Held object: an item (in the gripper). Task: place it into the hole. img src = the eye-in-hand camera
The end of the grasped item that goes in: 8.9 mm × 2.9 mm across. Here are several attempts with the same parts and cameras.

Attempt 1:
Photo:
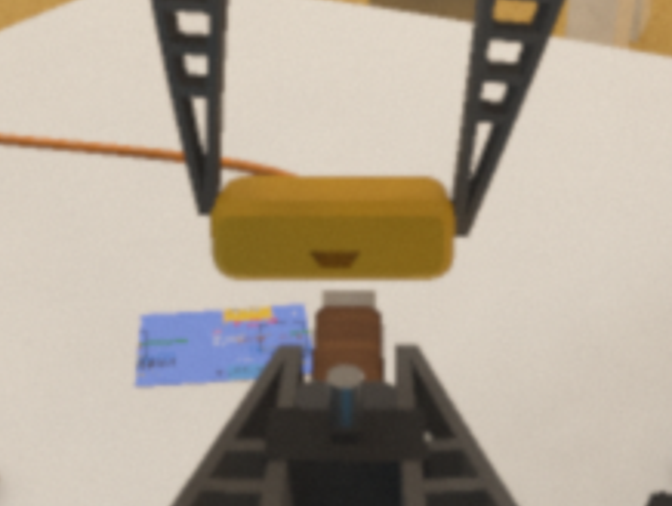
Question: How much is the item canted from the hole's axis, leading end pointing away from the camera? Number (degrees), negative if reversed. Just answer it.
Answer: -6.4
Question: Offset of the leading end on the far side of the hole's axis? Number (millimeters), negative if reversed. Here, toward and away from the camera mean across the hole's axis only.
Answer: -2
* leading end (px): (349, 296)
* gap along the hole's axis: 18 mm

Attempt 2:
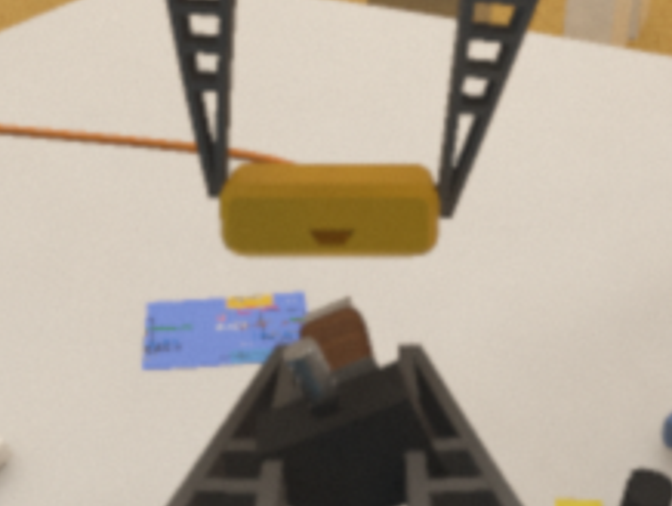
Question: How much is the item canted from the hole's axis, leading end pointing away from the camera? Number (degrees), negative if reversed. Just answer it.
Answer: 3.5
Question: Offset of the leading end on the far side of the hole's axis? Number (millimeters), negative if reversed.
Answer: -2
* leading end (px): (330, 311)
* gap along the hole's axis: 36 mm

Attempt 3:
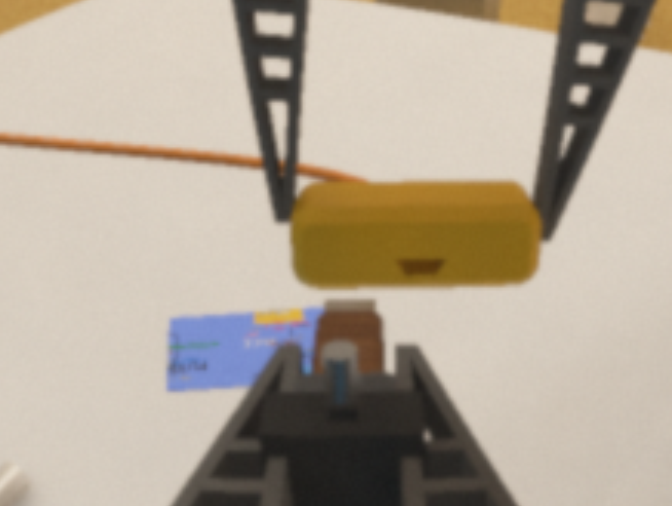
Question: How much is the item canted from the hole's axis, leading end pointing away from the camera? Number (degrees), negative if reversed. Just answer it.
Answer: 0.0
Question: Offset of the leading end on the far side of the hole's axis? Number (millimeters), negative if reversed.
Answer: 0
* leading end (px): (350, 306)
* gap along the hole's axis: 14 mm
